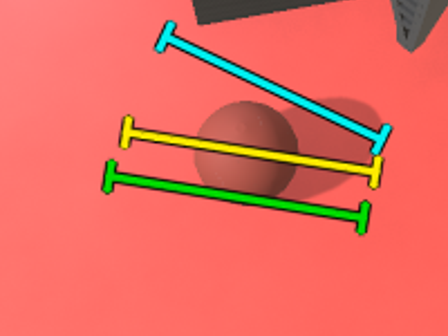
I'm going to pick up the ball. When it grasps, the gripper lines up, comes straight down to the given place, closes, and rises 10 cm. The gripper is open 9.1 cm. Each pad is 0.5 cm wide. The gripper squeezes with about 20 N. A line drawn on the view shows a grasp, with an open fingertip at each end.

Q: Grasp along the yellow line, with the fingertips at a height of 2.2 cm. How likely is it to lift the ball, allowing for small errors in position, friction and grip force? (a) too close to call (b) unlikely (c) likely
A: c
